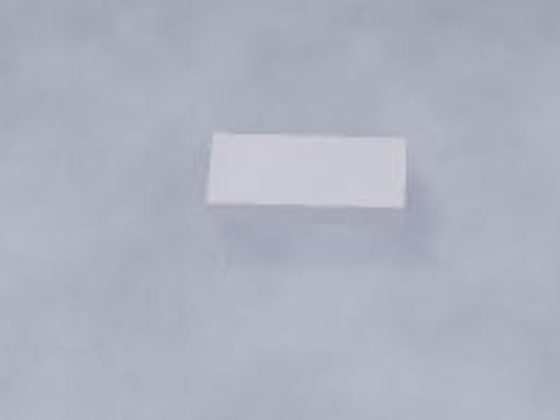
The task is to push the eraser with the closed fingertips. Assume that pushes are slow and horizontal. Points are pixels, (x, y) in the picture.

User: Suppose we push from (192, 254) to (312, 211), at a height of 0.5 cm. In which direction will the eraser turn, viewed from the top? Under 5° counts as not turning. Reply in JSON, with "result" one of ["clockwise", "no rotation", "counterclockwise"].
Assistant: {"result": "no rotation"}
